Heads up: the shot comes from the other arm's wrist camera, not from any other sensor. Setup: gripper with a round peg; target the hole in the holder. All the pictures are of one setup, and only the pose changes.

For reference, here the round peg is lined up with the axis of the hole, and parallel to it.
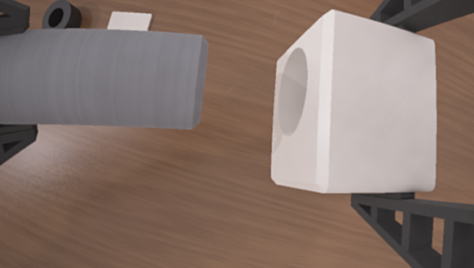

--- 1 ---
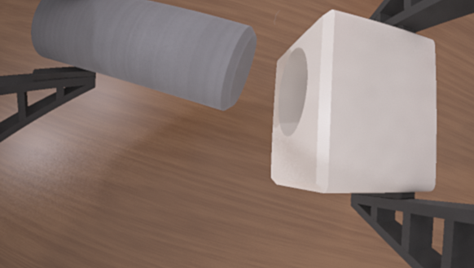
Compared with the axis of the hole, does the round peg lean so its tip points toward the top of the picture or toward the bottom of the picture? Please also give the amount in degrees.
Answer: down, 10.7°
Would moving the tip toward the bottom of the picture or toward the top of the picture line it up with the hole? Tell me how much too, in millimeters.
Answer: down, 4.4 mm
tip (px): (243, 70)
